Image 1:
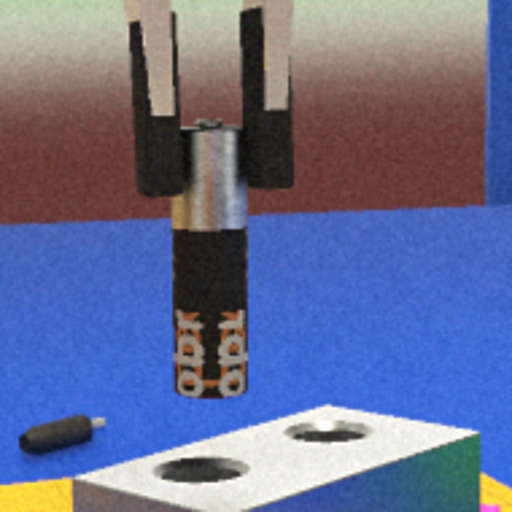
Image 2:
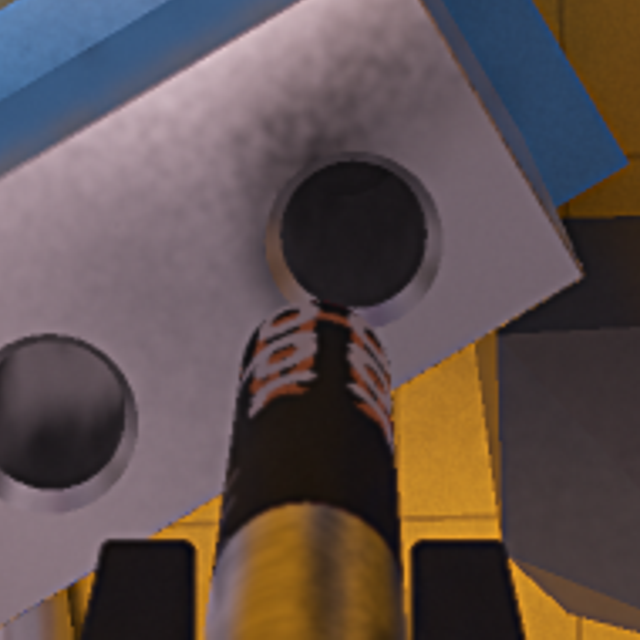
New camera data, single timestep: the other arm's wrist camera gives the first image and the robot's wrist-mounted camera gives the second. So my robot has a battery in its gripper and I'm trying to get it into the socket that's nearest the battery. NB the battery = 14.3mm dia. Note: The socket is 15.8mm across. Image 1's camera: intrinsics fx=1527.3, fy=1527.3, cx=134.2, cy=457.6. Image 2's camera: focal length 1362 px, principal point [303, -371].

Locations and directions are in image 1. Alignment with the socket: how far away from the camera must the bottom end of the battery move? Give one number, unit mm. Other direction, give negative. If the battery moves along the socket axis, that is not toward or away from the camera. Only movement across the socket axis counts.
-7.7
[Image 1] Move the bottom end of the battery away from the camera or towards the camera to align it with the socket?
towards
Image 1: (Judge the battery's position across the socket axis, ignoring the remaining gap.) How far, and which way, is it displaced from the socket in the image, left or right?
2.4 mm right
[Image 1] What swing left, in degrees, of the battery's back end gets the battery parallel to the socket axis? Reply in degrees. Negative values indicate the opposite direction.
1
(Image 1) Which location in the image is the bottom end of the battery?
[210, 391]
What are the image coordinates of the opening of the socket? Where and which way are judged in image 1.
[201, 469]
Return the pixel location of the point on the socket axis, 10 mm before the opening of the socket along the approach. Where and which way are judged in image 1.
[199, 418]
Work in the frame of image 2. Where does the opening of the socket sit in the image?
[354, 241]
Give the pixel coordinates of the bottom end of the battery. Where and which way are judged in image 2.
[315, 373]
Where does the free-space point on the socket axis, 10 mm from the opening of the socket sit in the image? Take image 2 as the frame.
[357, 284]
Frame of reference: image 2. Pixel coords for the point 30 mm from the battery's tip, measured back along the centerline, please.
[307, 586]
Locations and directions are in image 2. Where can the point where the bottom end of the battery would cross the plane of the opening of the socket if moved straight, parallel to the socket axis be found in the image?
[314, 306]
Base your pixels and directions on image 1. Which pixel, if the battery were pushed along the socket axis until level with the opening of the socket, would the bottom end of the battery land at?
[213, 458]
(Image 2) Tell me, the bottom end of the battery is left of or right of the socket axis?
left
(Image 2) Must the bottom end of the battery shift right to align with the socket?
yes
